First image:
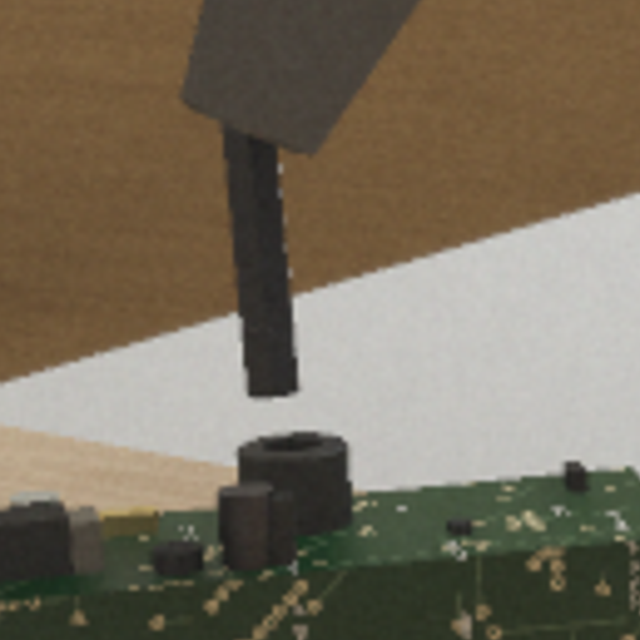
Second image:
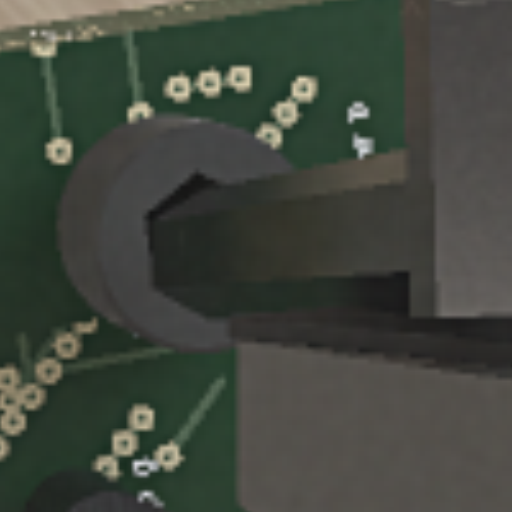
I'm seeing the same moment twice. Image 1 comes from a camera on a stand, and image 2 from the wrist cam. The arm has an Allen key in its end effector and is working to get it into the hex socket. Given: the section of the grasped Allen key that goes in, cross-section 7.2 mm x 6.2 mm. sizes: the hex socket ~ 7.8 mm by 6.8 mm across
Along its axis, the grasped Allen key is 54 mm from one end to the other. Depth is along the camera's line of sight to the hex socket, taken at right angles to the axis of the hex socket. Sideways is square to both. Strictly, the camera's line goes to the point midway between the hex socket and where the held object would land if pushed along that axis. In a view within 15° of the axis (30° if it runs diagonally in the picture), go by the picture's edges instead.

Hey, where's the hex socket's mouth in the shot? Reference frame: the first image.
(292, 444)
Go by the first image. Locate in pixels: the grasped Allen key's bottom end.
(273, 395)
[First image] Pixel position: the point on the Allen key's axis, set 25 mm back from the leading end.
(254, 186)
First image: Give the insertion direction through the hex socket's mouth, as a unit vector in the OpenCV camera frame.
[0.09, 0.98, 0.20]
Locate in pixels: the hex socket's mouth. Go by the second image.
(206, 239)
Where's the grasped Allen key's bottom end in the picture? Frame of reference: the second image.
(204, 254)
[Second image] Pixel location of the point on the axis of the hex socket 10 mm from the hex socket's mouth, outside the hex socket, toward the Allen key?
(252, 255)
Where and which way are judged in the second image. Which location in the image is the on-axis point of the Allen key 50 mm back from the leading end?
(490, 223)
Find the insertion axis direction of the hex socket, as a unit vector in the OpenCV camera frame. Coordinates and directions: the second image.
[-0.32, -0.02, 0.95]
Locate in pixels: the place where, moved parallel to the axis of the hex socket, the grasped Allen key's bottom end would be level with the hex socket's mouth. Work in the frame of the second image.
(176, 243)
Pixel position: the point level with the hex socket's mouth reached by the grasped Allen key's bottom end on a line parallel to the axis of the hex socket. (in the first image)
(277, 446)
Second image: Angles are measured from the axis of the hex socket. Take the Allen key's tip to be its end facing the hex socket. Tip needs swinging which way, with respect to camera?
Toward the camera.
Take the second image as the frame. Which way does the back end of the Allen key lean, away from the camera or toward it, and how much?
Toward the camera, 4 degrees.
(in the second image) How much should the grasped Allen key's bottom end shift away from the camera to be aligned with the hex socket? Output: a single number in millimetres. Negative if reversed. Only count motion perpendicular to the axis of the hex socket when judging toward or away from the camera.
1.5
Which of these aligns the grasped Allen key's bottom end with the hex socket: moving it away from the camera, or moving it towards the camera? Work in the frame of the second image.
away
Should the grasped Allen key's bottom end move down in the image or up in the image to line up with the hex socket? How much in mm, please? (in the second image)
up, 0.8 mm
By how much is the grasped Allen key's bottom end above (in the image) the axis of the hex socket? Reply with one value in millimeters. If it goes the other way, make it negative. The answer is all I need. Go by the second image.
-0.8
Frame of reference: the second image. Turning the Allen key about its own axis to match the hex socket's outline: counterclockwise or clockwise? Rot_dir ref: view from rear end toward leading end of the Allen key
counterclockwise
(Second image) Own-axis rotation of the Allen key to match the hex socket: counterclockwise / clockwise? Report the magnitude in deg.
counterclockwise, 9 deg
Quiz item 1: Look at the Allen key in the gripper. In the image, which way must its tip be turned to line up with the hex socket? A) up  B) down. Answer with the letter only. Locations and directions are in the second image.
A
